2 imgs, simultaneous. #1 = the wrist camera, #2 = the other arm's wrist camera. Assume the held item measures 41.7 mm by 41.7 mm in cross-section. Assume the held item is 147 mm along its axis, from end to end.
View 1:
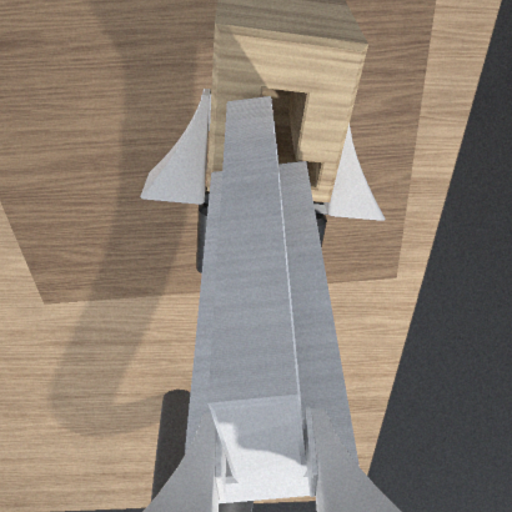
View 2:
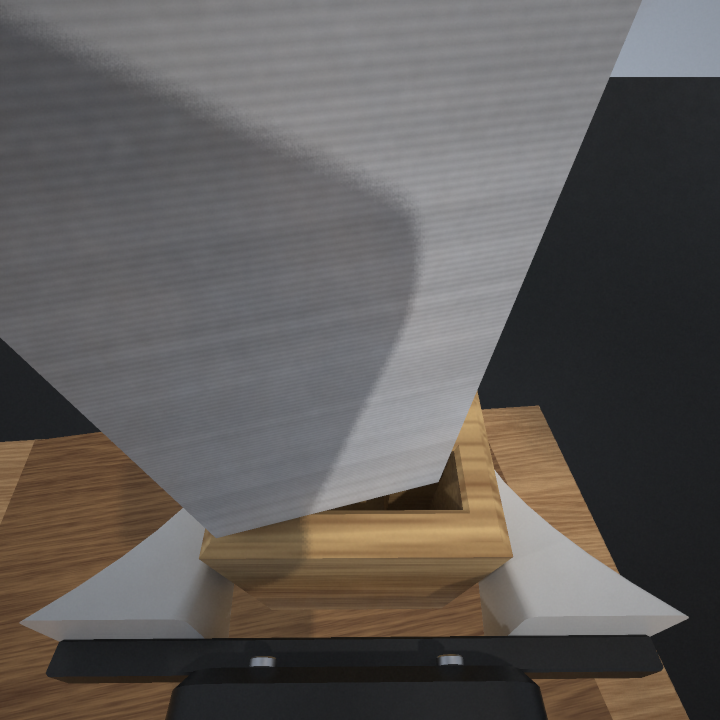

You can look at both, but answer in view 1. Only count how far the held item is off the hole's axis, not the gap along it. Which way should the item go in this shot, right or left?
It should go right.

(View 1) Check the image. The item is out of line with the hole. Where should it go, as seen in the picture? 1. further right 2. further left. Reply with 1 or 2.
1

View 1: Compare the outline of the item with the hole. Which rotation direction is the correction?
Clockwise

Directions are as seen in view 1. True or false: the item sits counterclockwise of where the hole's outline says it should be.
True.
